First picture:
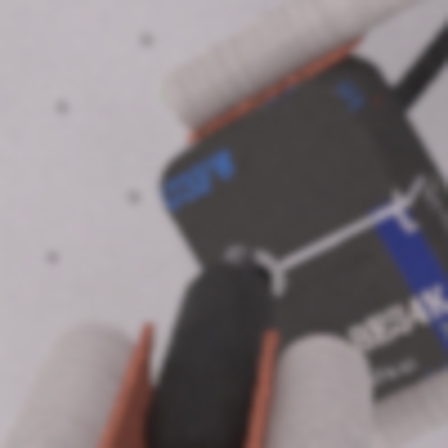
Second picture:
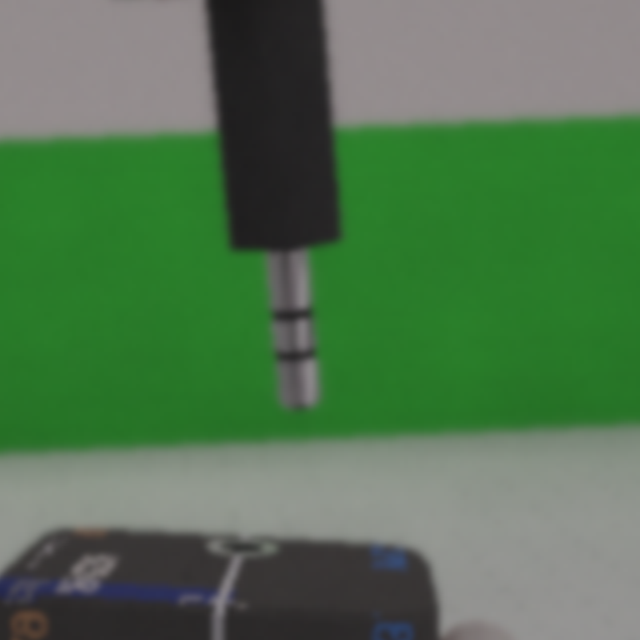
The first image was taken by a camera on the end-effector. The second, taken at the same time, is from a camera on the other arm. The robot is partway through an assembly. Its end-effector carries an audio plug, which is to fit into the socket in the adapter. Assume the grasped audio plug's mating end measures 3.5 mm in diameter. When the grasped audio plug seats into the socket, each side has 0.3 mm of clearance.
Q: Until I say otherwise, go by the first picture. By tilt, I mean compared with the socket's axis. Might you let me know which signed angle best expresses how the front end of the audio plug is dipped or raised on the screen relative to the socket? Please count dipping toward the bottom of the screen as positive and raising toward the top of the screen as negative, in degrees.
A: -2°
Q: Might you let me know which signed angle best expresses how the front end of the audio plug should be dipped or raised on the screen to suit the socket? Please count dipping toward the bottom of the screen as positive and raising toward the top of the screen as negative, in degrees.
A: +2°
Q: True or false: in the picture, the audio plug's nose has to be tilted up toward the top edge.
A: False
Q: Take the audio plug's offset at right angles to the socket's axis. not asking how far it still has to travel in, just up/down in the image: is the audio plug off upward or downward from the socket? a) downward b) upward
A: b
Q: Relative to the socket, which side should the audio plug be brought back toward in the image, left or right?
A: Left
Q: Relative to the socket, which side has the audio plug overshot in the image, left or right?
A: Right
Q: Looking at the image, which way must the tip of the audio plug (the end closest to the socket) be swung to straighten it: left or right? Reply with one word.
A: right
